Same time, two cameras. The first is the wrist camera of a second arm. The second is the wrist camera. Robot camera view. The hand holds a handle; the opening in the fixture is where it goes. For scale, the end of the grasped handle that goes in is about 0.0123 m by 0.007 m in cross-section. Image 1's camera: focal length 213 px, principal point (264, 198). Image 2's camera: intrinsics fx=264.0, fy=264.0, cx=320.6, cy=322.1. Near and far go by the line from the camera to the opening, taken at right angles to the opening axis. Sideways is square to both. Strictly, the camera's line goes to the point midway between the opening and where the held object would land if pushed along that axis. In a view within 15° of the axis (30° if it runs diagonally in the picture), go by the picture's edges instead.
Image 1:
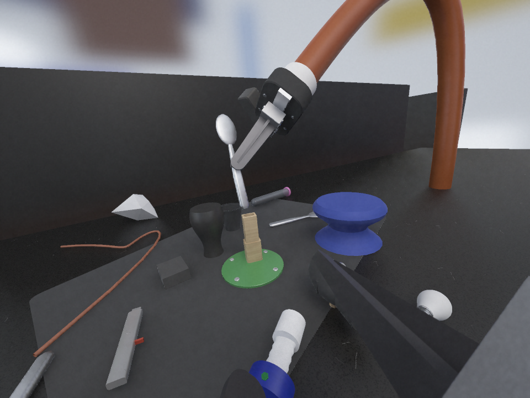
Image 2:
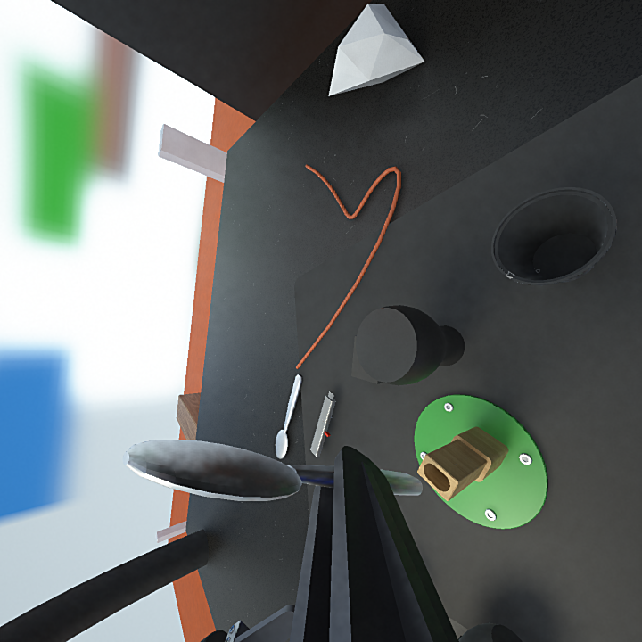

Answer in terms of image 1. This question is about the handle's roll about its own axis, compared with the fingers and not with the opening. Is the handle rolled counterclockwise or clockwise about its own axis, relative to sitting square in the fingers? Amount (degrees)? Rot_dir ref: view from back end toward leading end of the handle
Counterclockwise, 23°
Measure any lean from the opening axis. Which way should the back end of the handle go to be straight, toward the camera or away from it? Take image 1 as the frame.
Toward the camera, by 22°.
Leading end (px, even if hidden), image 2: (413, 484)
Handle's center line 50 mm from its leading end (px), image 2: (356, 479)
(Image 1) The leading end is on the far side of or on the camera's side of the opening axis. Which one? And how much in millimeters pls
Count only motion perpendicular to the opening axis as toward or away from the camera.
Camera's side, 5.2 mm
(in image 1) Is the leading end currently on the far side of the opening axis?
No
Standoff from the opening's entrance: 10.8 mm
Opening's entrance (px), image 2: (436, 477)
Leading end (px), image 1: (245, 208)
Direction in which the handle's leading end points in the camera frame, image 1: [0.24, 0.97, -0.06]
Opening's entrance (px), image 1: (248, 214)
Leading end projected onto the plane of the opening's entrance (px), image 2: (425, 477)
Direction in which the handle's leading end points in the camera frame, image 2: [0.63, 0.43, 0.64]
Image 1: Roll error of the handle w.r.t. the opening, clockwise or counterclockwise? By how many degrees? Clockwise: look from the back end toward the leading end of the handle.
Counterclockwise, 23°
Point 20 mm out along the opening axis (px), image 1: (247, 200)
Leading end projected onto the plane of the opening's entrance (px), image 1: (246, 216)
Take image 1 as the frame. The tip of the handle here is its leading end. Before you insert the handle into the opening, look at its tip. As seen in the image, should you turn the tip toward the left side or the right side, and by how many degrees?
The left side, 7 degrees
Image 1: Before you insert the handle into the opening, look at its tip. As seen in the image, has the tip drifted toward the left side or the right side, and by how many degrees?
The right side, 7 degrees
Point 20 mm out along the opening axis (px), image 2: (413, 491)
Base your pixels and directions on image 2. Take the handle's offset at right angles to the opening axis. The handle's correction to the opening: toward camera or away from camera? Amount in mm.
Toward camera, 5.9 mm.
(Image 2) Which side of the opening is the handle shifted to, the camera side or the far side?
The far side, 5.9 mm.
